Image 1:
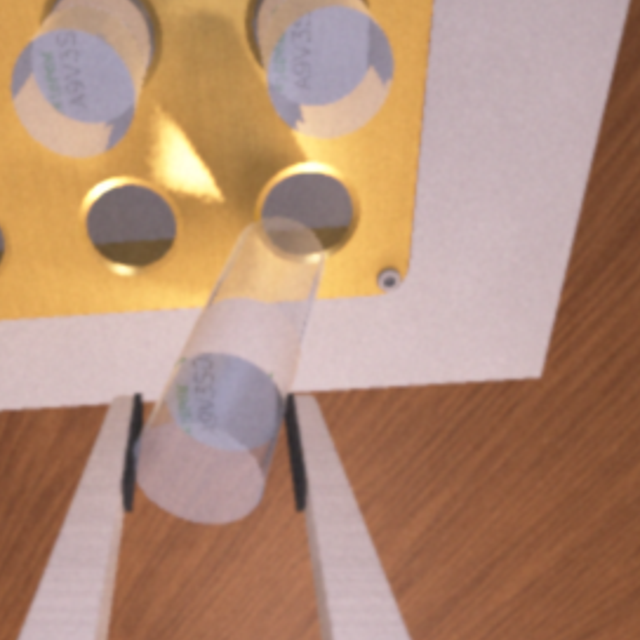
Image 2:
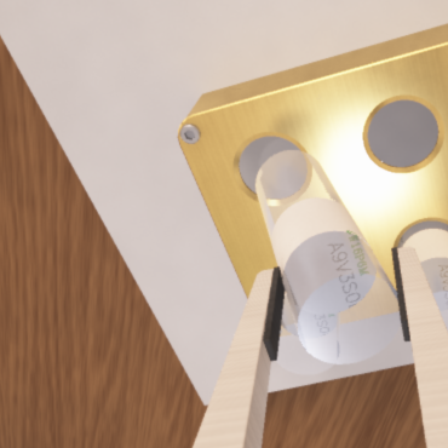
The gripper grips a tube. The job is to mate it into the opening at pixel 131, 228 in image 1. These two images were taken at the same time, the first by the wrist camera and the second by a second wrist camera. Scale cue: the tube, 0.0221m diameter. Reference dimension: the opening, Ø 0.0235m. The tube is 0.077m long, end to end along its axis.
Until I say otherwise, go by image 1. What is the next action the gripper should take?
Swing the tube's back end 14° right, pivoting on its leading end. Shift the tube 37 mm left and 3 mm farther from the camera. Then push it straight in.
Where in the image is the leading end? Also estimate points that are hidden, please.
(279, 258)
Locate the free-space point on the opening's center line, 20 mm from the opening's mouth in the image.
(123, 265)
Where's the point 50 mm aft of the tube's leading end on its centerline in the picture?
(233, 380)
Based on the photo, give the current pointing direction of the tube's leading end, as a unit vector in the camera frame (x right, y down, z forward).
[0.24, -0.60, 0.76]
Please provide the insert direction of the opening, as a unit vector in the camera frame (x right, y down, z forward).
[0.00, -0.62, 0.78]
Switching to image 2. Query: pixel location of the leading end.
(290, 183)
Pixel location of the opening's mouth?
(403, 135)
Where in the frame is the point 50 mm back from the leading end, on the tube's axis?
(323, 259)
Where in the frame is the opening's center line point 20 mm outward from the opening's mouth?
(408, 159)
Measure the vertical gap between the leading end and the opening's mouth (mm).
19 mm
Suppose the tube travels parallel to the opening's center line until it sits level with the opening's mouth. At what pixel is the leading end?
(295, 159)
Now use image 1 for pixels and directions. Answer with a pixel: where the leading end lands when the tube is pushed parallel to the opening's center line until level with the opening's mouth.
(274, 223)
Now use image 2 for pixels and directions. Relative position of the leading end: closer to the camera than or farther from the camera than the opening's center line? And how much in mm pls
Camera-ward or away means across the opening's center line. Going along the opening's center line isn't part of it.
Farther, 8 mm
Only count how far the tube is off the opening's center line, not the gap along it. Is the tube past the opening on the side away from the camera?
Yes
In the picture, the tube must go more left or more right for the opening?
More right
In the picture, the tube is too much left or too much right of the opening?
Too much left
